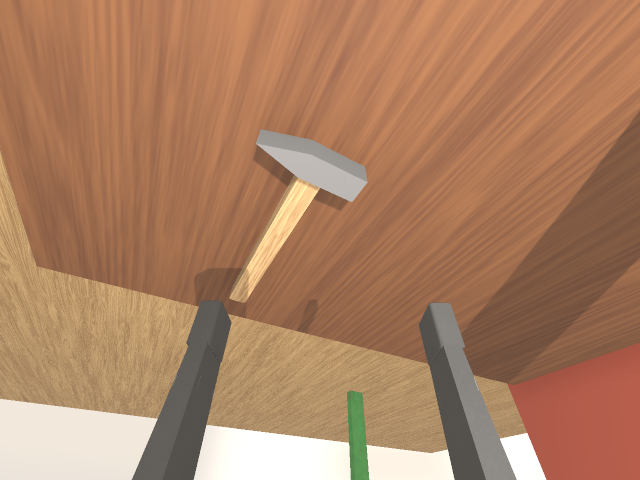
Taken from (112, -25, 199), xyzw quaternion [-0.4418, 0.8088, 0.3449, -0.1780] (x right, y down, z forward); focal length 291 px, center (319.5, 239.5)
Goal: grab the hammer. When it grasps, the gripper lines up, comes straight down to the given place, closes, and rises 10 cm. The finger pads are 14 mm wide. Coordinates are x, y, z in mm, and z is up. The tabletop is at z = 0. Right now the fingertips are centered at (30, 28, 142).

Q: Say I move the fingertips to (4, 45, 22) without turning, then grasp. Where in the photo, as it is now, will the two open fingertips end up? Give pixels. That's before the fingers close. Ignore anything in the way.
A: (275, 190) and (375, 190)

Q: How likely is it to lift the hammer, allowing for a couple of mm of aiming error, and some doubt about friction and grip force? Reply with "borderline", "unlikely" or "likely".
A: borderline
